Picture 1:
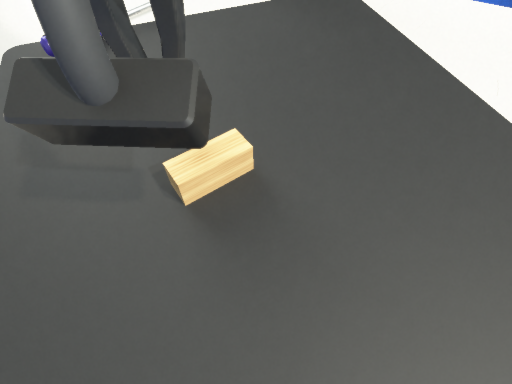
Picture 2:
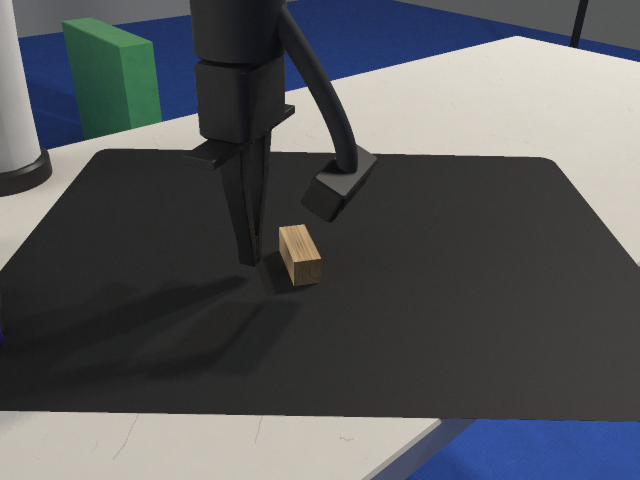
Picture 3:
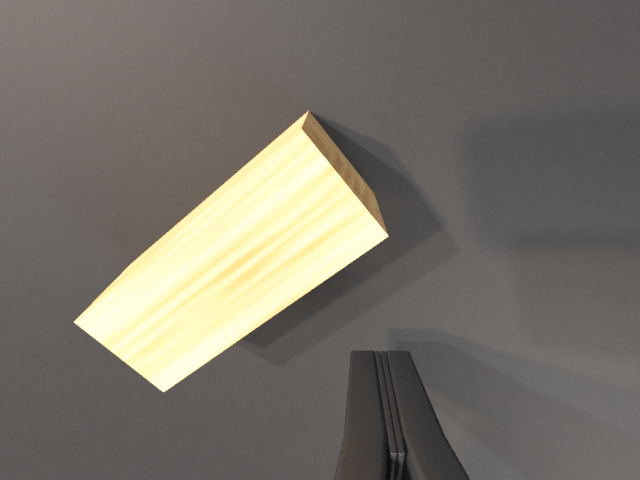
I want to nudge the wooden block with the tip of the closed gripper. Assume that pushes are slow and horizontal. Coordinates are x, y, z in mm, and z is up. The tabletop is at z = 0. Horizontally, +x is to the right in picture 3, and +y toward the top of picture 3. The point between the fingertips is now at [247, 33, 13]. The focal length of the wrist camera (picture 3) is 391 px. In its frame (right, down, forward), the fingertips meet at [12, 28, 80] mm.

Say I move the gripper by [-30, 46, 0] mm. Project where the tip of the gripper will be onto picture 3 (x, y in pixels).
[206, 145]

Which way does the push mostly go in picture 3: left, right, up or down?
up

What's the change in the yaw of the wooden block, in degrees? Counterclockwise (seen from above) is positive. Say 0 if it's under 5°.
58

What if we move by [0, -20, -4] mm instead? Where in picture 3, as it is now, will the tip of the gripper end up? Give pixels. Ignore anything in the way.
[371, 426]

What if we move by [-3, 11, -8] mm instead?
[362, 307]
